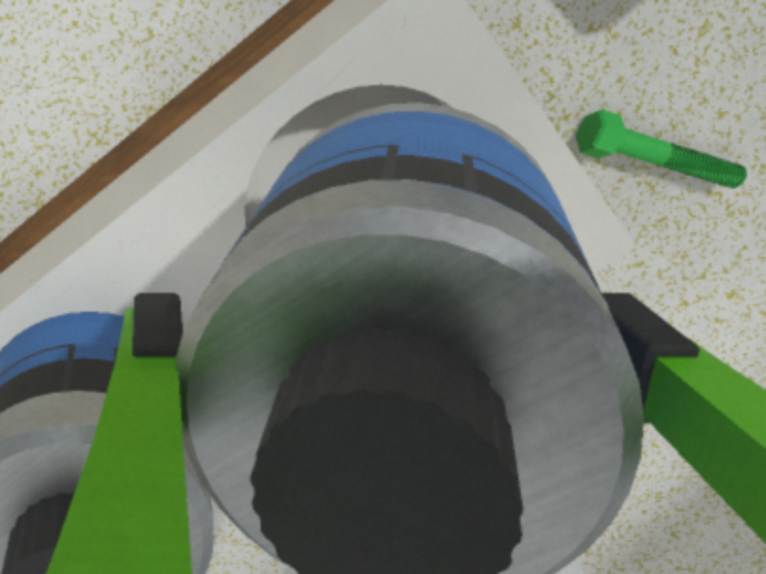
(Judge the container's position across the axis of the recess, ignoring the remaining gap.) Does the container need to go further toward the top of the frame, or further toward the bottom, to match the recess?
Further toward the bottom
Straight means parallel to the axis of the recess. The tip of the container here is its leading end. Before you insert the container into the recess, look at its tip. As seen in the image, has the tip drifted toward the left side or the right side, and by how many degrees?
The right side, 18 degrees
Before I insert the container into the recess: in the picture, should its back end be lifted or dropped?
Dropped
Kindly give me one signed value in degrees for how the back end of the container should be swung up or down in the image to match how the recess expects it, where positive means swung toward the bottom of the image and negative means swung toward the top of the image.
+2°
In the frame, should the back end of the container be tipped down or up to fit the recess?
down
